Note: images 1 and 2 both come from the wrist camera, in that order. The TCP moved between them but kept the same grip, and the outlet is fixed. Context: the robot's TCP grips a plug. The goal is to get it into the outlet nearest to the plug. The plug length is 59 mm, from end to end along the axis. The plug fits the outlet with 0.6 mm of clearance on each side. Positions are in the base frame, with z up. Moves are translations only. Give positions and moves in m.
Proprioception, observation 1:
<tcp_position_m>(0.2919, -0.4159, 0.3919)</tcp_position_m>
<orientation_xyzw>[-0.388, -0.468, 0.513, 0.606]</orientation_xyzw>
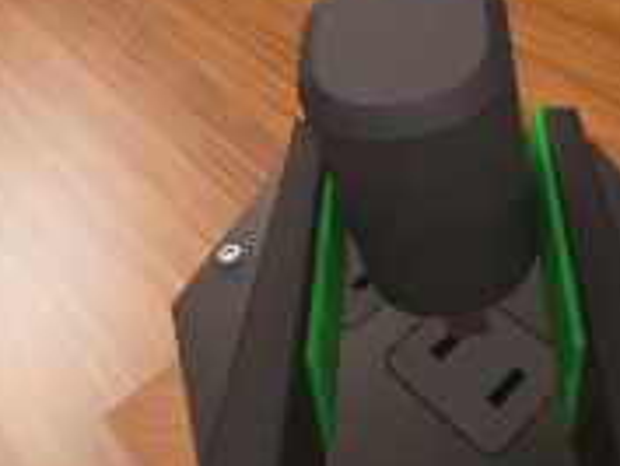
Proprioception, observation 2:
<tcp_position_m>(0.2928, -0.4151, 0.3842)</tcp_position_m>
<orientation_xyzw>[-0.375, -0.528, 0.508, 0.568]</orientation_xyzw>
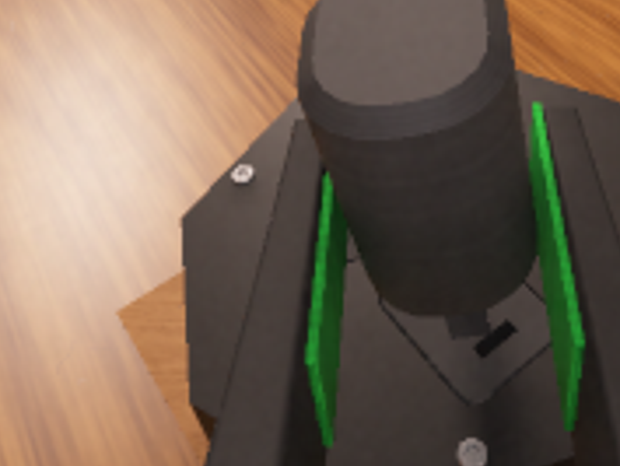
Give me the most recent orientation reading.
[-0.375, -0.528, 0.508, 0.568]
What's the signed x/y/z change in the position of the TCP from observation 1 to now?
(0.0009, 0.0008, -0.0077)
